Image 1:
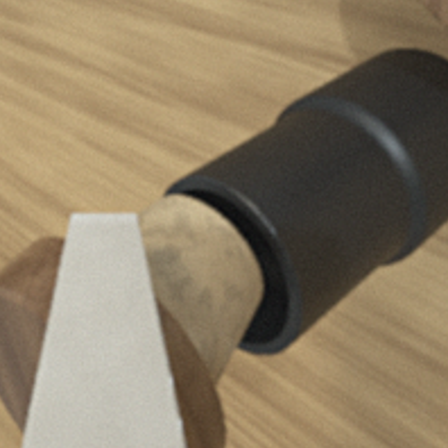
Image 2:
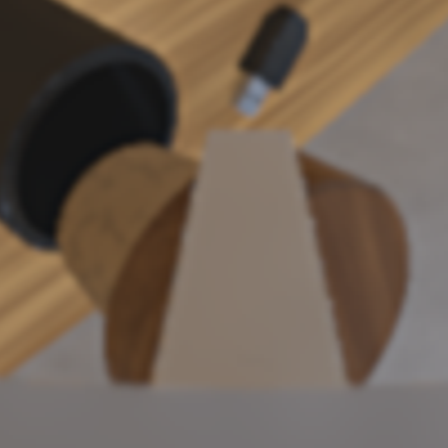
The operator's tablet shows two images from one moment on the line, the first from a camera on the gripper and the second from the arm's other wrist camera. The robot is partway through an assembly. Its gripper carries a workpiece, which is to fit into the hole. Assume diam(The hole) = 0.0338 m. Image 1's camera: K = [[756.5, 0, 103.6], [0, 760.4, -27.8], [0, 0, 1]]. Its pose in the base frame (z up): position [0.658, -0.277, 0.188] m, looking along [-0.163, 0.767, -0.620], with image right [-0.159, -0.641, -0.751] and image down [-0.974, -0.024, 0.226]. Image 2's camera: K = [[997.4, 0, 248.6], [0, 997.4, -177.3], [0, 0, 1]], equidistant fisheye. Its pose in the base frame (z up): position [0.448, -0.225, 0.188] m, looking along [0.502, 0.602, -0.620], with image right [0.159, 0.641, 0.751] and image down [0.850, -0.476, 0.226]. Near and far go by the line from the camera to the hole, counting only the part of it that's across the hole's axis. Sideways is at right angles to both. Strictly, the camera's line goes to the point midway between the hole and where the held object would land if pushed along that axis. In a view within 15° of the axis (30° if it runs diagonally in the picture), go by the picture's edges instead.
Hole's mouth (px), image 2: (97, 153)
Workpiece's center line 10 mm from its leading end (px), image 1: (172, 287)
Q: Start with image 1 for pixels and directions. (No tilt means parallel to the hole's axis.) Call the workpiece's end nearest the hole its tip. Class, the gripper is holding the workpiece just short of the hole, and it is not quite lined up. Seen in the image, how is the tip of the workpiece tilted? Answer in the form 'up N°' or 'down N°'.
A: up 11°
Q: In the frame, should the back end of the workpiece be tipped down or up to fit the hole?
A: up
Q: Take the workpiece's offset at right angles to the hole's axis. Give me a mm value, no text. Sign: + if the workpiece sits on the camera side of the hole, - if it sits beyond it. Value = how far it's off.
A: 8.0
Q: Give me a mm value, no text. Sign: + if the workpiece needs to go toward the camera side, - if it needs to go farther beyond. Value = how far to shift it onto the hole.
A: -8.0
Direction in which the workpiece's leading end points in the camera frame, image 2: [-0.66, -0.11, 0.74]
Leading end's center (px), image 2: (128, 220)
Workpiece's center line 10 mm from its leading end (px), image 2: (165, 245)
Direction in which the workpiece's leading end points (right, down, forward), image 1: [0.66, -0.39, 0.64]
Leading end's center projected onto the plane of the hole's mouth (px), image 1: (230, 235)
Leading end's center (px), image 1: (203, 254)
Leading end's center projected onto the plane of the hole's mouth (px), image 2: (94, 197)
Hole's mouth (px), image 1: (222, 265)
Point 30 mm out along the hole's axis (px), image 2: (233, 238)
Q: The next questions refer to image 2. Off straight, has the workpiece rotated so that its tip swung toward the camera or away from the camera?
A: Away from the camera
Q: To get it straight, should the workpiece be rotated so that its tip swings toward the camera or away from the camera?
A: Toward the camera
